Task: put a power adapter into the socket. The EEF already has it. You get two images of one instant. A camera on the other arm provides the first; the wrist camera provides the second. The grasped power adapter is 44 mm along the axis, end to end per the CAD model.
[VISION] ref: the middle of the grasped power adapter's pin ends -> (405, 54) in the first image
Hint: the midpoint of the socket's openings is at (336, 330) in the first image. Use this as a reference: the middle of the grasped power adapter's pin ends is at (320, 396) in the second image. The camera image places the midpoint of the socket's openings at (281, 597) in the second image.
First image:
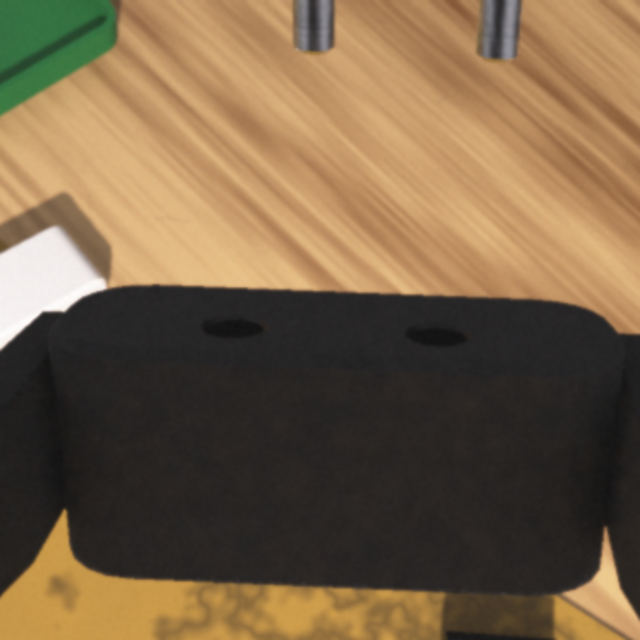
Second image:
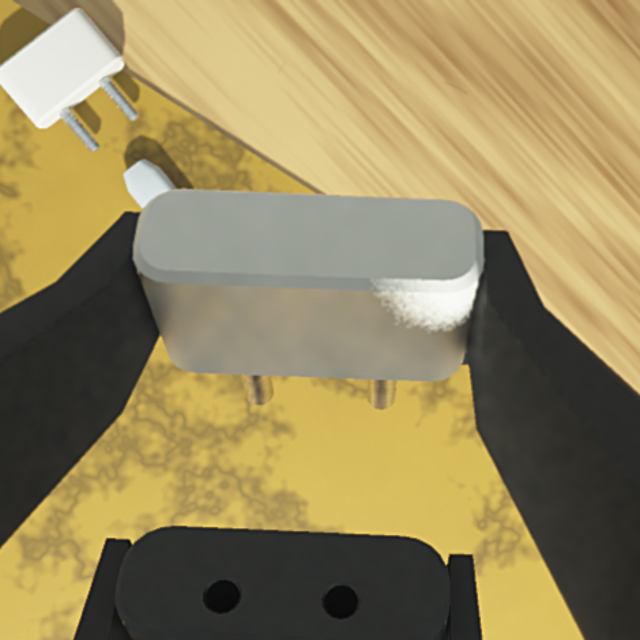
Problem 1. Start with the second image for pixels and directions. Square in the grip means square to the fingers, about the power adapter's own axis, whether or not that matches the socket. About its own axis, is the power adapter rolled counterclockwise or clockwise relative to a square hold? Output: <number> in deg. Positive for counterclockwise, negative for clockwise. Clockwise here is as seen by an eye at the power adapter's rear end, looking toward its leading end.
1

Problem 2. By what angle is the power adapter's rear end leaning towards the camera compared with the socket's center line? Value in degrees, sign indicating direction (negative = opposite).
7

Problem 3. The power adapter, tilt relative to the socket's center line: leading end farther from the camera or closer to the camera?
Farther

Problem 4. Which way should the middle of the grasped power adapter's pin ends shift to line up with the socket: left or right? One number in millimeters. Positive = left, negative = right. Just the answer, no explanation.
9.3

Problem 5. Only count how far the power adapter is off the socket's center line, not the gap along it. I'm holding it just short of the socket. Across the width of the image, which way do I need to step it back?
To the left.

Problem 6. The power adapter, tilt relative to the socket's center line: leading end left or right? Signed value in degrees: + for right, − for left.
1

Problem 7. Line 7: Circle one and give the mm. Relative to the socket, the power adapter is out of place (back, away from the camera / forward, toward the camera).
Back, away from the camera, 23.2 mm

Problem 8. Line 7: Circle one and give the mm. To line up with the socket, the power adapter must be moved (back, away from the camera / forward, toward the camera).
Forward, toward the camera, 23.2 mm

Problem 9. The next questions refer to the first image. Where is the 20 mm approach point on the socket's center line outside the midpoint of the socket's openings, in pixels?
(337, 111)

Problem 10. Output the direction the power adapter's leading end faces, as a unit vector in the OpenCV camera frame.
[-0.04, 0.85, 0.53]

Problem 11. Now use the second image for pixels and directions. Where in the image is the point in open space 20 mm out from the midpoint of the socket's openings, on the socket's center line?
(272, 544)

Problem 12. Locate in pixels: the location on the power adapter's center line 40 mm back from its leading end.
(310, 251)

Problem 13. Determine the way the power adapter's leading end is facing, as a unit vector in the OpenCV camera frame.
[-0.03, 0.50, 0.87]

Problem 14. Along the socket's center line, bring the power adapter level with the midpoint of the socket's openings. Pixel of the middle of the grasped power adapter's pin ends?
(324, 463)

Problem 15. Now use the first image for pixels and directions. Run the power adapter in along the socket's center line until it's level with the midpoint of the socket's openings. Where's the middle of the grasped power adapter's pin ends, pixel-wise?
(399, 254)

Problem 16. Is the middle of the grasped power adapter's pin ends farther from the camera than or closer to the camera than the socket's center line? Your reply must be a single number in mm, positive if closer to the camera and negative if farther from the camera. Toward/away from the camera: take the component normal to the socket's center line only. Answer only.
-24.2

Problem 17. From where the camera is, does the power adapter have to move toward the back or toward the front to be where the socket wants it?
front
